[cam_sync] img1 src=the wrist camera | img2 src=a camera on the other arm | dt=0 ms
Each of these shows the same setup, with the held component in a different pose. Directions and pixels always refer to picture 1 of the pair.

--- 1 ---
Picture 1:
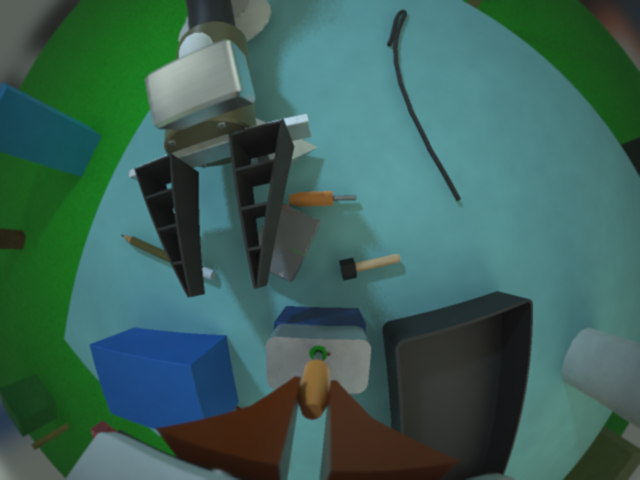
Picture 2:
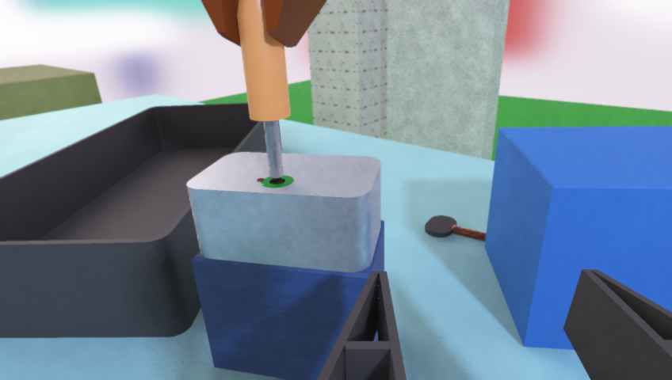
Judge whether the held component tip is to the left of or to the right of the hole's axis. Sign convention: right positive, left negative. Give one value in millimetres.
0.0
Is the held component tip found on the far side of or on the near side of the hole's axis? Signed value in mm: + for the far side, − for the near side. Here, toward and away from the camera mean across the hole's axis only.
0.0

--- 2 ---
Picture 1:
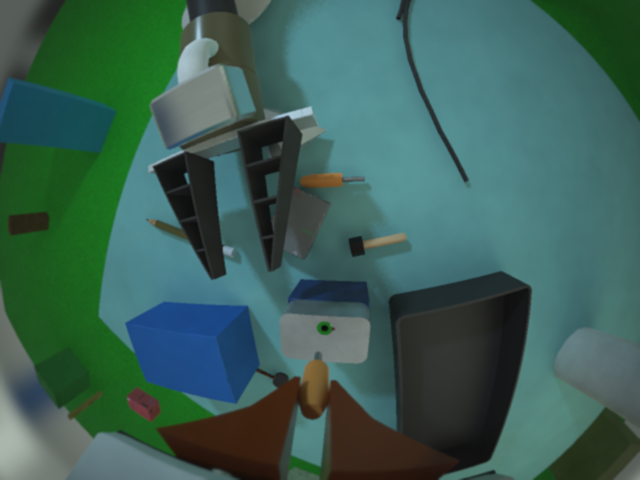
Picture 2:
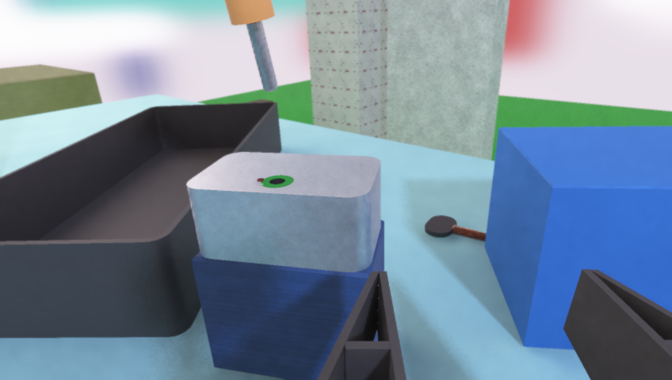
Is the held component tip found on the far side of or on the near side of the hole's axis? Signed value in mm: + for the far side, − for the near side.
2.0
